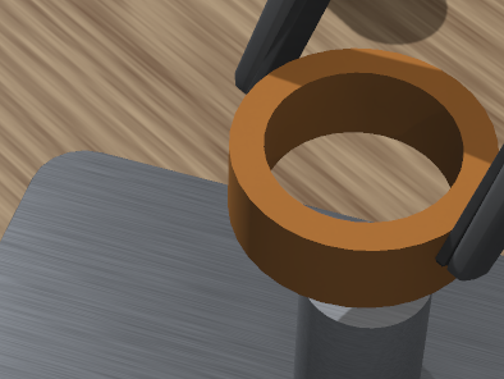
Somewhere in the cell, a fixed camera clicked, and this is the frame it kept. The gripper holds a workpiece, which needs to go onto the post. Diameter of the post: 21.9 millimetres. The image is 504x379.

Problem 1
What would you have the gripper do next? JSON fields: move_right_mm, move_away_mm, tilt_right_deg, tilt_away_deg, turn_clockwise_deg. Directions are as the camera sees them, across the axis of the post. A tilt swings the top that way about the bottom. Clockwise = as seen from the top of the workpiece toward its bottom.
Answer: {"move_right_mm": 2.5, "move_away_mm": 2.4, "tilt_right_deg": 0, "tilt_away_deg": 0, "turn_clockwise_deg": 0}

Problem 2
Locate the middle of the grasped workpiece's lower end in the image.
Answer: [358, 204]

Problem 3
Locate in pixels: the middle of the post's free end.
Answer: [366, 274]

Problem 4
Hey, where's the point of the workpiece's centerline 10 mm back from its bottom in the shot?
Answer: [361, 162]

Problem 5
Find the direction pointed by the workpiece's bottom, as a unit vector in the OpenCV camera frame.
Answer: [0.01, 0.68, 0.74]

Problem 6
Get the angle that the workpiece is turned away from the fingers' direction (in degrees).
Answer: 34

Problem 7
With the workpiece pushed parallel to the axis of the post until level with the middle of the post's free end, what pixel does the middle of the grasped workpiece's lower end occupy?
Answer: [350, 284]

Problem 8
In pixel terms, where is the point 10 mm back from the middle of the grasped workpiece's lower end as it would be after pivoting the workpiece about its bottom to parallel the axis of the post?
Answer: [361, 162]
